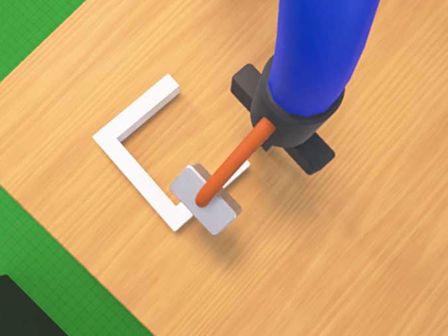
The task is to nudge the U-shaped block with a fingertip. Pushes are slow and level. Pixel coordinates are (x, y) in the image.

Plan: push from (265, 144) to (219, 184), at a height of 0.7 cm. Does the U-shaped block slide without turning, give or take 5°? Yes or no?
No
